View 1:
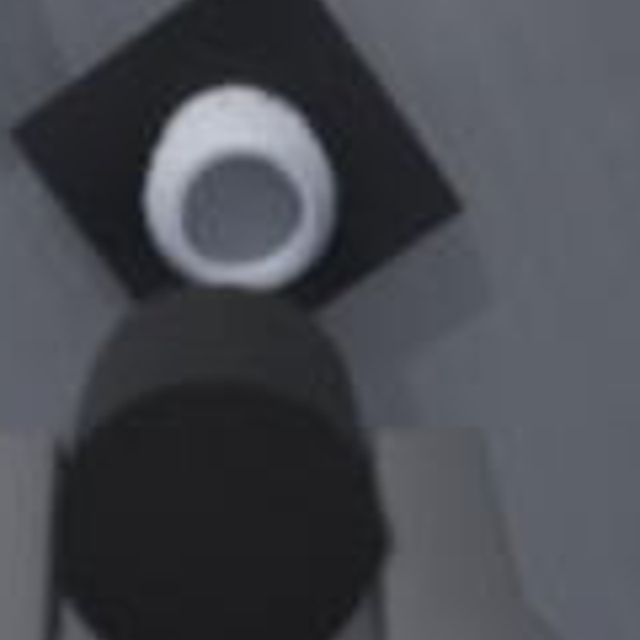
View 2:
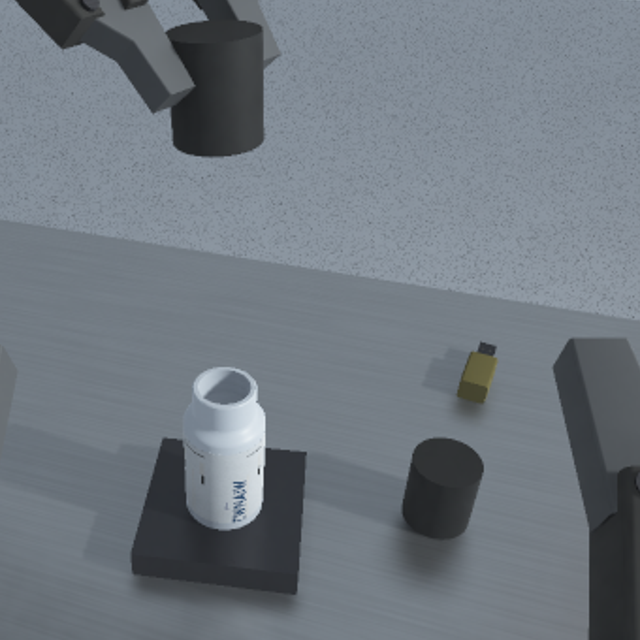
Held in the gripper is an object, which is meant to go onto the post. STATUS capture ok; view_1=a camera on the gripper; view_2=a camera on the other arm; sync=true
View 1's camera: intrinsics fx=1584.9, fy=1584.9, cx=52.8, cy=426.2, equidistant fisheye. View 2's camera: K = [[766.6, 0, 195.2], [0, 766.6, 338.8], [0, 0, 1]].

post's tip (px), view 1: (242, 215)
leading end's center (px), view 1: (218, 412)
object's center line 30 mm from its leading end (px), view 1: (215, 536)
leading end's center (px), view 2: (218, 140)
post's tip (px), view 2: (224, 386)
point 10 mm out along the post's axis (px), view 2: (224, 364)
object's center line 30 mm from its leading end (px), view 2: (213, 32)
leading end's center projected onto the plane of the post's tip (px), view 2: (219, 374)
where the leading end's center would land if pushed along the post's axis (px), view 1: (219, 254)
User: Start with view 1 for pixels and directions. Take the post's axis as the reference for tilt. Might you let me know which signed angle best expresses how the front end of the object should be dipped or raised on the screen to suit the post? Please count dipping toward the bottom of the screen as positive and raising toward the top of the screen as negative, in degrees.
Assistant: +3°
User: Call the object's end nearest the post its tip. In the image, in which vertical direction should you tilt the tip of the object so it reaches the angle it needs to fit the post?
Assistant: Down
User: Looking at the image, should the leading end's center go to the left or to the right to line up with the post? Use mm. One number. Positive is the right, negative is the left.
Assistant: 3.4
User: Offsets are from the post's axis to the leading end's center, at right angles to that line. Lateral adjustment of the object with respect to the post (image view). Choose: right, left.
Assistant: Right
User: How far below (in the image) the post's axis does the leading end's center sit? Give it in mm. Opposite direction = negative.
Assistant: 6.0
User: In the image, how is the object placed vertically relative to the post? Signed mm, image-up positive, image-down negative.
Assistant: -6.0 mm
